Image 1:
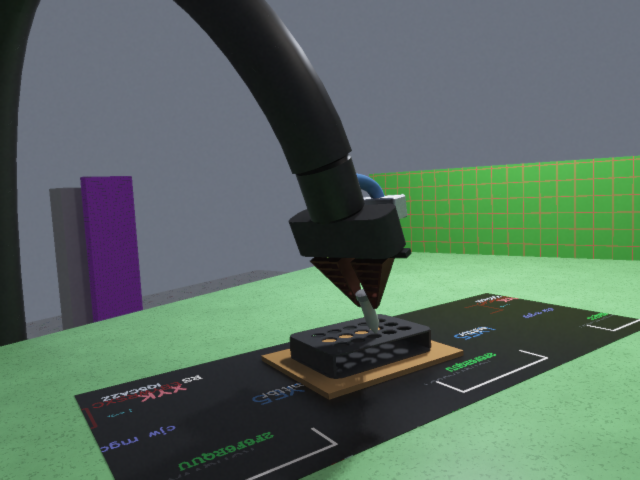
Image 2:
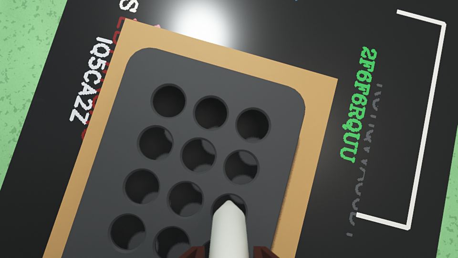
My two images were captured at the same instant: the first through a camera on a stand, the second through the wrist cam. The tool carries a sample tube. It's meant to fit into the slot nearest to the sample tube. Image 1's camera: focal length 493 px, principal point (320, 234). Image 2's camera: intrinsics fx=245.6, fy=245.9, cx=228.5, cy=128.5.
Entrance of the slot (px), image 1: (373, 335)
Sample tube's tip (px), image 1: (376, 332)
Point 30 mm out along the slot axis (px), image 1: (372, 306)
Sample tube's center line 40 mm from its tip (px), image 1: (365, 299)
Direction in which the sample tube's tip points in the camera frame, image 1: [0.30, 0.89, 0.34]
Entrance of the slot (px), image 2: (229, 212)
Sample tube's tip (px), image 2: (229, 203)
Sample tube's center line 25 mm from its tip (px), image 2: (229, 244)
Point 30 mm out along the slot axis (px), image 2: (232, 234)
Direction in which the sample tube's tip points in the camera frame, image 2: [0.00, -0.27, 0.96]
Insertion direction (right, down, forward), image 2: [-0.03, 0.10, 0.99]
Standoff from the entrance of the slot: 2 mm
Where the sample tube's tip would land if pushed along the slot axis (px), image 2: (228, 202)
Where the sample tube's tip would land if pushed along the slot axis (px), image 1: (376, 334)
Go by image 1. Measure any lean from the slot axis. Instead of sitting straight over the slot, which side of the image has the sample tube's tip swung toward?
Right
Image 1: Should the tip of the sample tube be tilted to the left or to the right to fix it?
The tip should be tilted to the left.
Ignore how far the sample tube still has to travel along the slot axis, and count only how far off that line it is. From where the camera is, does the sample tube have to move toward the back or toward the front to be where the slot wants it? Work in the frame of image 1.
front
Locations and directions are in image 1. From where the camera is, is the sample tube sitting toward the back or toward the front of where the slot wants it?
back
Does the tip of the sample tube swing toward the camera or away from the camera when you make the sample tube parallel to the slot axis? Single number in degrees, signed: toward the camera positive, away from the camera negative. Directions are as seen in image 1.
17
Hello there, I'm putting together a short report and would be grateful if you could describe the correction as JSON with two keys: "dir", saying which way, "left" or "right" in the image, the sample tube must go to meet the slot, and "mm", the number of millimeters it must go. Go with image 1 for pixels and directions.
{"dir": "left", "mm": 2}
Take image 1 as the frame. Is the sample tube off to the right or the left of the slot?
It's off to the right.
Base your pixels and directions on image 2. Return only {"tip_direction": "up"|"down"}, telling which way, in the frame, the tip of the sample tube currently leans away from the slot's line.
{"tip_direction": "up"}
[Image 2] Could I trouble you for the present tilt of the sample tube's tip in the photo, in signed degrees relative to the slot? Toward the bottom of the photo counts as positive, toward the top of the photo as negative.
-21°
